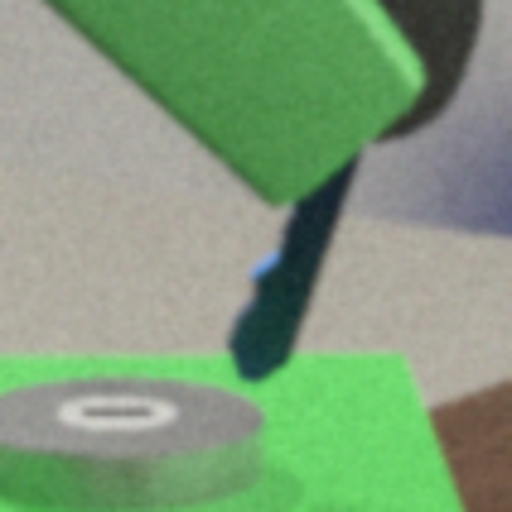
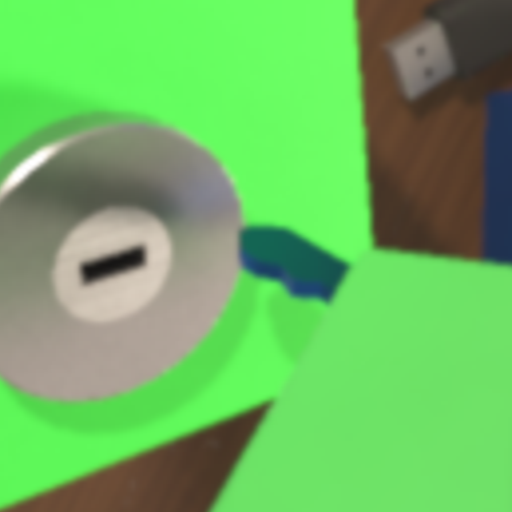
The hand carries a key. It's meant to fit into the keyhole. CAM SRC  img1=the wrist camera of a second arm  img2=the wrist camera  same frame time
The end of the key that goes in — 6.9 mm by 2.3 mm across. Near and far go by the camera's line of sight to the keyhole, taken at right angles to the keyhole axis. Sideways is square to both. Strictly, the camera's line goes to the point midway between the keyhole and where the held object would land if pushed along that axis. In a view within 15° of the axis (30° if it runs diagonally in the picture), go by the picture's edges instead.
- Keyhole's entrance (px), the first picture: [117, 412]

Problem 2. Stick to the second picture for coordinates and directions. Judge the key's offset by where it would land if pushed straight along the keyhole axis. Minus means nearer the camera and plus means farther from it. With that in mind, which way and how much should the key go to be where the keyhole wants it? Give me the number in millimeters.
-8.2 mm
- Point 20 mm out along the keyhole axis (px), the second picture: [187, 333]
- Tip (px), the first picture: [248, 377]
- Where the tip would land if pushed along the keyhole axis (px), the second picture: [230, 225]
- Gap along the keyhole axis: 3.7 mm
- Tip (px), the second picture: [244, 236]
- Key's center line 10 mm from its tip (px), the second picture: [306, 273]
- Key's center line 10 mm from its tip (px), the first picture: [277, 290]
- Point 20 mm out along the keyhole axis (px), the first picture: [117, 219]
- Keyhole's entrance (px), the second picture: [113, 264]
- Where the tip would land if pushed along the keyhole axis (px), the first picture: [247, 411]

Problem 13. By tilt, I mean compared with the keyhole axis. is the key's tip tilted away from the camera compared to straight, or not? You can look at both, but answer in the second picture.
no

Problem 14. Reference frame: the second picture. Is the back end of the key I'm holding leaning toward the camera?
No.
